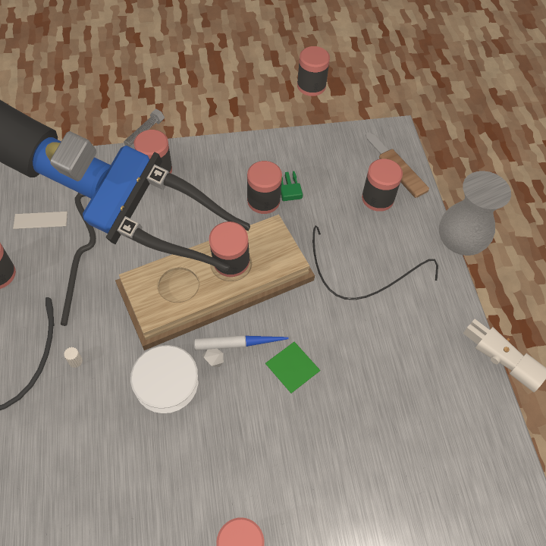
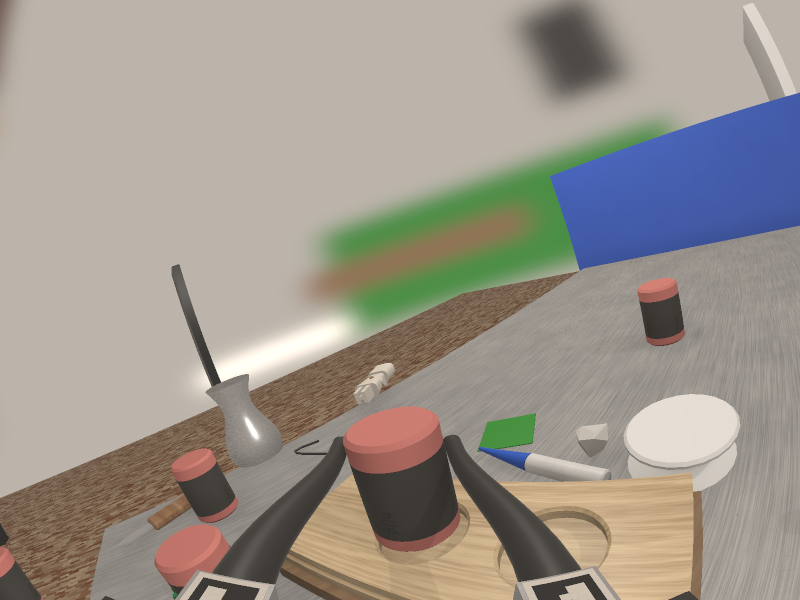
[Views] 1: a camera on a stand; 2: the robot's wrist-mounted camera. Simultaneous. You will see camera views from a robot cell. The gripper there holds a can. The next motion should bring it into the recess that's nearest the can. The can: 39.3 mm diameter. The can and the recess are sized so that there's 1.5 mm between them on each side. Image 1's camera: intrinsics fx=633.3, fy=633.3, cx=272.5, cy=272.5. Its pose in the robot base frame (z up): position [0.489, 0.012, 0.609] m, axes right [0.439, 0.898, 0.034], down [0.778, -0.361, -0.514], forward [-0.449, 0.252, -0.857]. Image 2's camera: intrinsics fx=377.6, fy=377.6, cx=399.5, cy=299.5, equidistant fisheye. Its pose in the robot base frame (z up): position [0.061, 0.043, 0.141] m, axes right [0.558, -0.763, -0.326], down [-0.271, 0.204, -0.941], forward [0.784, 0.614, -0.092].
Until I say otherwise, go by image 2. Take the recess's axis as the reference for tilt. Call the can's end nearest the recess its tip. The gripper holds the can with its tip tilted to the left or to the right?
The tip is tilted to the left.
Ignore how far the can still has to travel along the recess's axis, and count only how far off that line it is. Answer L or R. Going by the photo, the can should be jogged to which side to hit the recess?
R
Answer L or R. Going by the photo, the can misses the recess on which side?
L
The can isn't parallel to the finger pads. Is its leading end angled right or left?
right
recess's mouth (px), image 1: x=231, y=263
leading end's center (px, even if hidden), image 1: x=231, y=261
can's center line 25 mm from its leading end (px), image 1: x=230, y=250
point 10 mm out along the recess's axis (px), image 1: x=230, y=258
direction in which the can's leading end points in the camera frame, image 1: [0.00, 0.43, 0.90]
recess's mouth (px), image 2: x=421, y=529
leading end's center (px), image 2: x=417, y=525
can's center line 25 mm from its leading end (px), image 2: x=405, y=482
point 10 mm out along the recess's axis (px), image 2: x=414, y=513
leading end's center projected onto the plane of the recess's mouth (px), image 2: x=419, y=529
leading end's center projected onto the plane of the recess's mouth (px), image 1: x=231, y=262
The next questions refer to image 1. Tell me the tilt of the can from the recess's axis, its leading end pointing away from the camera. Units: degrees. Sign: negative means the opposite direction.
5
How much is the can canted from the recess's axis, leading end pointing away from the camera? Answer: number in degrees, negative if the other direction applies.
5
